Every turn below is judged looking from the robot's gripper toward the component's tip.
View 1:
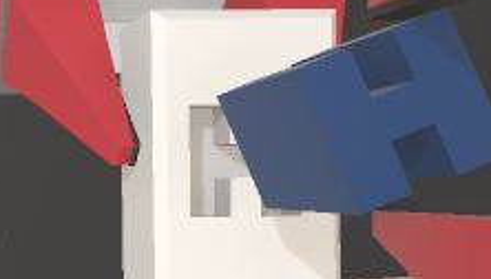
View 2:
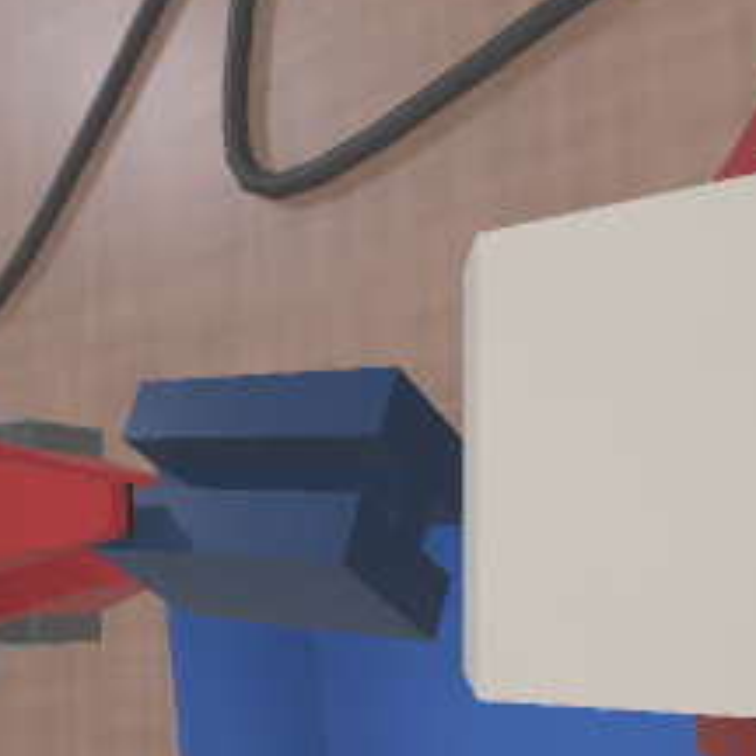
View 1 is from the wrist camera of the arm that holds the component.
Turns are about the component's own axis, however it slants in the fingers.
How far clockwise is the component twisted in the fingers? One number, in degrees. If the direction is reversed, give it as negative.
-22
